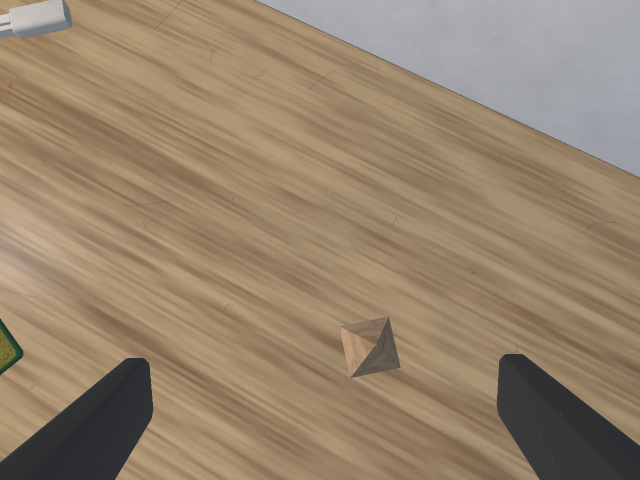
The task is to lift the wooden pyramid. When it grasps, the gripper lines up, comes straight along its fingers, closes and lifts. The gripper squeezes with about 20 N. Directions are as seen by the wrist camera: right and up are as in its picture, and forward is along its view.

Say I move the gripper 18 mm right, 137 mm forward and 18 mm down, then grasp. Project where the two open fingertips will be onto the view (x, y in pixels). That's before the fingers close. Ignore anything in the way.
(271, 345) and (439, 343)

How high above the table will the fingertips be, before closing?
8 mm

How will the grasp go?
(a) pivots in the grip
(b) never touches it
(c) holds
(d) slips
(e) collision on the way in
c

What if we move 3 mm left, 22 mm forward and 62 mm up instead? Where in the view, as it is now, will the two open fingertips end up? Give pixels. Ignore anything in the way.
(167, 163) and (463, 159)
